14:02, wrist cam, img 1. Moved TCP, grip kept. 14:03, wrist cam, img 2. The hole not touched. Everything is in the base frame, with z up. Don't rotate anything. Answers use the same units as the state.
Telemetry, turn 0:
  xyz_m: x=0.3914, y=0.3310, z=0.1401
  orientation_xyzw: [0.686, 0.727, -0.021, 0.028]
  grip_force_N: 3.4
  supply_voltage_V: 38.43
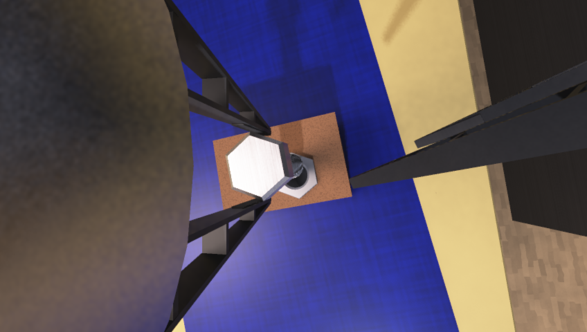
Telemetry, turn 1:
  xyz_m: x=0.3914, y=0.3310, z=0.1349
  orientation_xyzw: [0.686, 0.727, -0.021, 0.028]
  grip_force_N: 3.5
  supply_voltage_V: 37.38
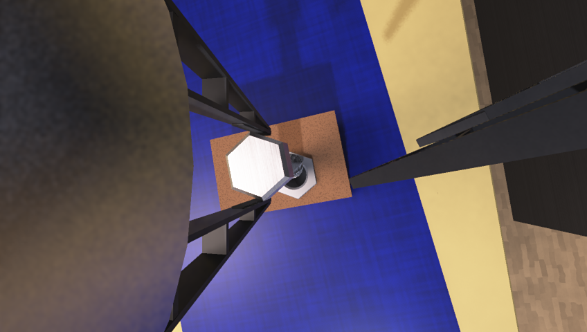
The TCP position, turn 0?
x=0.3914, y=0.3310, z=0.1401

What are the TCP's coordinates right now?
x=0.3914, y=0.3310, z=0.1349

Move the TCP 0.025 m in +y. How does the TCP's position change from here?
x=0.0000, y=0.0250, z=0.0000
